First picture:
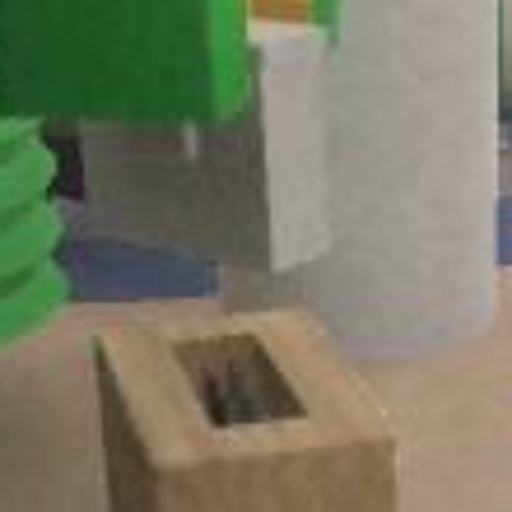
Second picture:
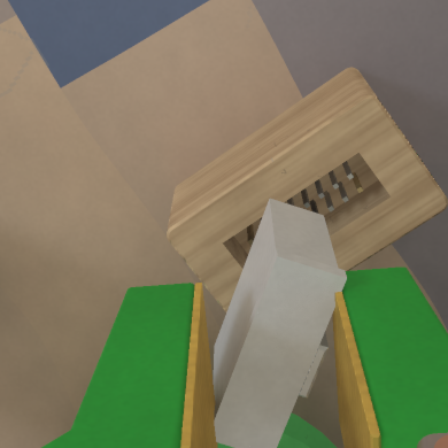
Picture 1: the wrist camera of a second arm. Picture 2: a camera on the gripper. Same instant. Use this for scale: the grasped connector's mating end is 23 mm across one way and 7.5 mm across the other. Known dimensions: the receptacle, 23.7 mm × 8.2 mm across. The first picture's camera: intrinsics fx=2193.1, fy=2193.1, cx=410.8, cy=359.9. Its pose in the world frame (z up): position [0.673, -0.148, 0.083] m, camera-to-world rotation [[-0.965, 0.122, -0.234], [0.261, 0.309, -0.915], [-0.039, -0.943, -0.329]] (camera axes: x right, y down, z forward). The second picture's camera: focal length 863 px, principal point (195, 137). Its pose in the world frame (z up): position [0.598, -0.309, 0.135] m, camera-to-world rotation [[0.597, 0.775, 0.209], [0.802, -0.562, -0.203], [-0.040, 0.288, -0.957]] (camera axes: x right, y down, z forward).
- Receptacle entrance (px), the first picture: (235, 377)
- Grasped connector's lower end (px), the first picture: (207, 246)
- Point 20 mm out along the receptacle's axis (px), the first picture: (220, 157)
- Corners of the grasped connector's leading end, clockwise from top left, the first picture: (89, 237), (148, 218), (331, 255), (273, 276)
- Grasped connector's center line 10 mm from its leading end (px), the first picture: (200, 137)
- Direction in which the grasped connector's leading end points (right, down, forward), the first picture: [0.04, 0.94, 0.33]
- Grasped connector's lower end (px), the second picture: (267, 281)
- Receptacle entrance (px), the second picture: (305, 220)
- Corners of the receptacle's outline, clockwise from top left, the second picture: (222, 243), (358, 152), (391, 196), (255, 284)
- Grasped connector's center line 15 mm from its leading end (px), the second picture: (272, 338)
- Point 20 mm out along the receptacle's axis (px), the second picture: (319, 282)
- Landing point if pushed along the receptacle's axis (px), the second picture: (264, 250)
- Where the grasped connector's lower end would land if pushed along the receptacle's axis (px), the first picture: (215, 352)
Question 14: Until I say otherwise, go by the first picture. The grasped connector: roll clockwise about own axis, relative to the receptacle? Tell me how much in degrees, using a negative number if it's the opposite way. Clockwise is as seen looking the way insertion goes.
-35
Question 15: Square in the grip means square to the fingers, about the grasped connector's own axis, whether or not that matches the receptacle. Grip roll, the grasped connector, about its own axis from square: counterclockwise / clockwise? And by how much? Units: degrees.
24° clockwise
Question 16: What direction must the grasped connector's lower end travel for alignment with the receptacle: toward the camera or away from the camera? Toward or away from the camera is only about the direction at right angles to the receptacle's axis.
Toward
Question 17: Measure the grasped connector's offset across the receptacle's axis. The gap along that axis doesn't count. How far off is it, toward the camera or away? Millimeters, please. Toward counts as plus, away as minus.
-7.4 mm
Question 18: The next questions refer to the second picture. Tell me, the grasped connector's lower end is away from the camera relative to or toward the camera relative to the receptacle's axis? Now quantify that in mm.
3.8 mm away
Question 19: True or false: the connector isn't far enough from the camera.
False
